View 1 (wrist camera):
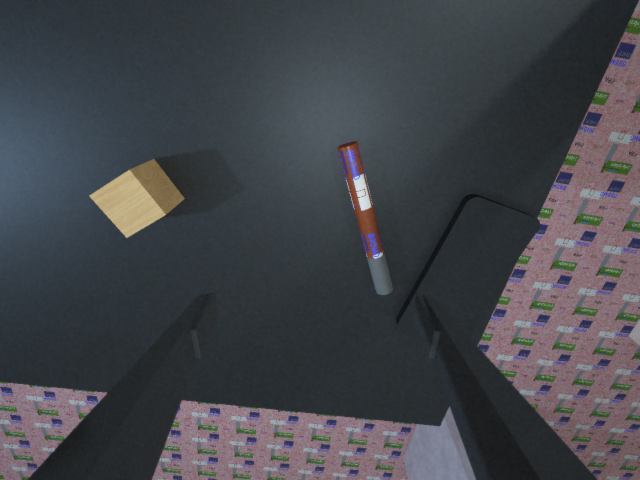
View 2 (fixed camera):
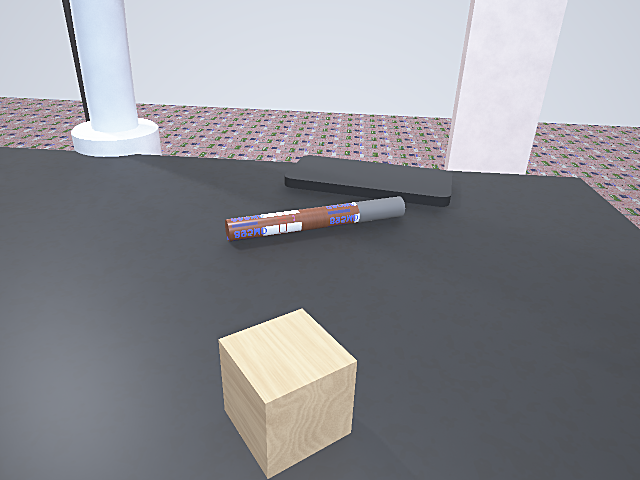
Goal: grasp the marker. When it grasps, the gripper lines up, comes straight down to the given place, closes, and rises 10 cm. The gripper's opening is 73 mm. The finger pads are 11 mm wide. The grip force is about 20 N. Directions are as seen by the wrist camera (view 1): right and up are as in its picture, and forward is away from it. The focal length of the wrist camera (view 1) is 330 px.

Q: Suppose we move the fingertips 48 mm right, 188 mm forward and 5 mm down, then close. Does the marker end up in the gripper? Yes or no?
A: Yes

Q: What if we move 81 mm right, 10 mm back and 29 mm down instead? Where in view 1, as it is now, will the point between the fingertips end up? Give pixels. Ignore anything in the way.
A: [551, 394]

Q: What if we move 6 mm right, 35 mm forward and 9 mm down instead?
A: [329, 308]

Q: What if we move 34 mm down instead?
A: [315, 397]
